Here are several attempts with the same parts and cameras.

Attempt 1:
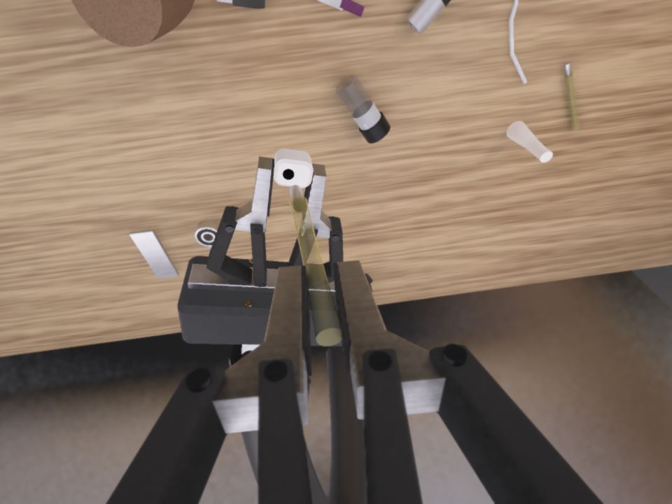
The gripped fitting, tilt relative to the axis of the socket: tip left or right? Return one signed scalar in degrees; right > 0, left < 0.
-3

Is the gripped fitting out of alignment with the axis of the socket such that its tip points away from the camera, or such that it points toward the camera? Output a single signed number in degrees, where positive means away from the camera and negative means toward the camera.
-3

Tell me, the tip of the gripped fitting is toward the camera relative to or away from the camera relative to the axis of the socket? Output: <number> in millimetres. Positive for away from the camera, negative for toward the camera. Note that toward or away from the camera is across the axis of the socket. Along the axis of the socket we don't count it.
-3

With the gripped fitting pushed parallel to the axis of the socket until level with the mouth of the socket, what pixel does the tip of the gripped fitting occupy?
(292, 167)

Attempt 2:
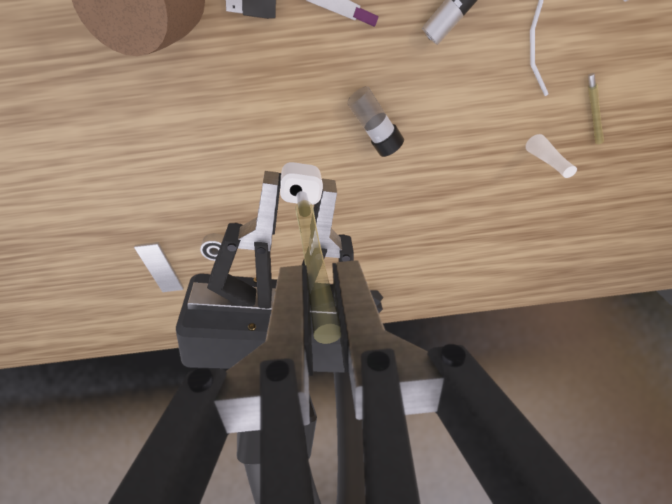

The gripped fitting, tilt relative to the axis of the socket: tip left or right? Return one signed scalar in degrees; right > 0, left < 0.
-3

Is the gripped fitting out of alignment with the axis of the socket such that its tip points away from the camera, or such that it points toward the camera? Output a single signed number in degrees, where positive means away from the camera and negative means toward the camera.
-1

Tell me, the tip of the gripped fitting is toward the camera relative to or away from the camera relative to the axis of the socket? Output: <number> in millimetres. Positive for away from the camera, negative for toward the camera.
0

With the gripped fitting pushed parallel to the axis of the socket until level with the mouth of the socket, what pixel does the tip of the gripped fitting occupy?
(301, 189)

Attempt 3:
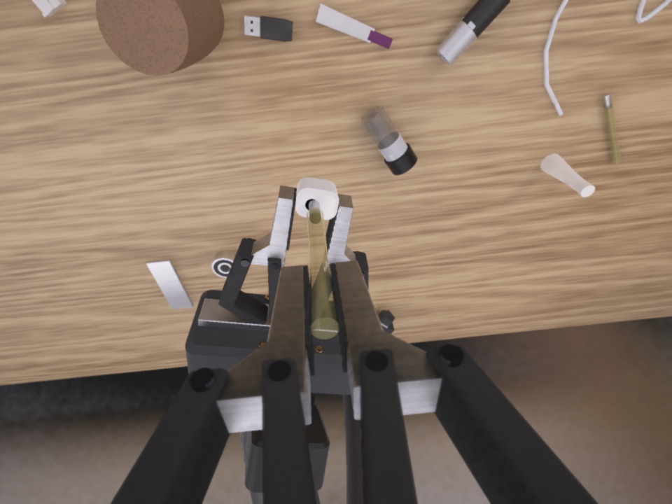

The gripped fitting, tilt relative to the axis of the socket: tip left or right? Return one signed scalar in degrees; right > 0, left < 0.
0

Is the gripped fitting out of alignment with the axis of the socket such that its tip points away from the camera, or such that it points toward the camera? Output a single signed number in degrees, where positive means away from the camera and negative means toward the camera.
0

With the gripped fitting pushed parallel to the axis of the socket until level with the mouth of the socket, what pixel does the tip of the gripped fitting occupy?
(314, 204)

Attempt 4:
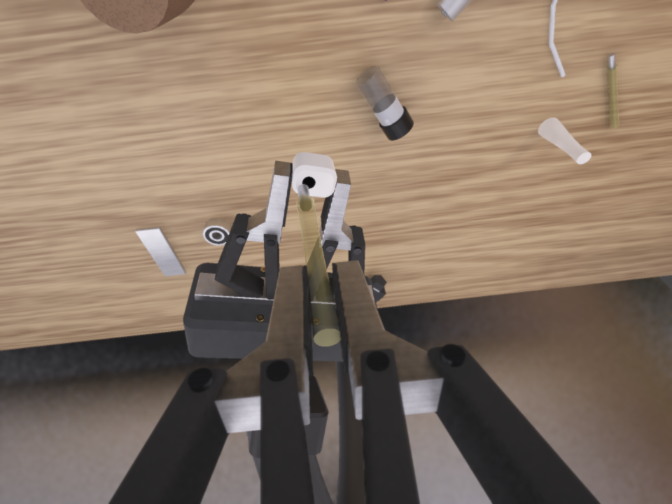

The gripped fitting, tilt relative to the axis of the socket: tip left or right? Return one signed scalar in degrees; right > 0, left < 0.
-2

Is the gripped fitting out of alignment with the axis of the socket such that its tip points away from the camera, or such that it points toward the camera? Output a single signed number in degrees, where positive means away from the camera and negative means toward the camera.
-2

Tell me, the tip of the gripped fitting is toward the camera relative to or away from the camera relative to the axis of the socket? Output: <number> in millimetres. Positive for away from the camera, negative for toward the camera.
+2

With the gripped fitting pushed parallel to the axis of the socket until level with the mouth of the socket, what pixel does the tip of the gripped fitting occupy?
(302, 187)

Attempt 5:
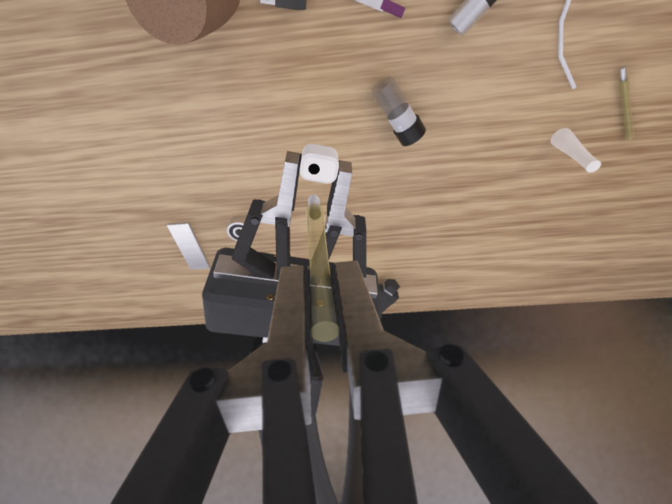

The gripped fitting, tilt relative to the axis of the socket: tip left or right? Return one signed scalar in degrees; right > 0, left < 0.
-3

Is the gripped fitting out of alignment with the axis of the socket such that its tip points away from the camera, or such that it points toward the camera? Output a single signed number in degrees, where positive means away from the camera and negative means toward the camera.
+2

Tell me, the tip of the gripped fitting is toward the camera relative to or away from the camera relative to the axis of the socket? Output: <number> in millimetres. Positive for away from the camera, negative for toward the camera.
+4

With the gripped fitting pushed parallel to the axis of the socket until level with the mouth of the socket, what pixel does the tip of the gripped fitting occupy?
(314, 176)
